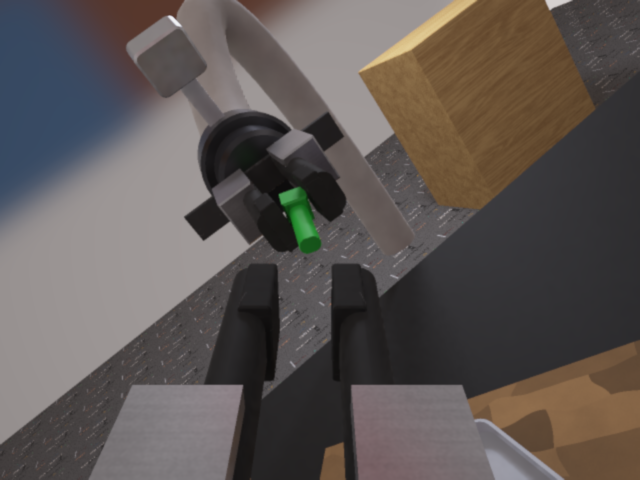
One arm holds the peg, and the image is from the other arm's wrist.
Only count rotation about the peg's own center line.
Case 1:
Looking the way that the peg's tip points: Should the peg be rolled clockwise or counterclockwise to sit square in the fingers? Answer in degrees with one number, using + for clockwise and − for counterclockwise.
15

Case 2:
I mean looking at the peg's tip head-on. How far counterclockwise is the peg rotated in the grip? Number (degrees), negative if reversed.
-15
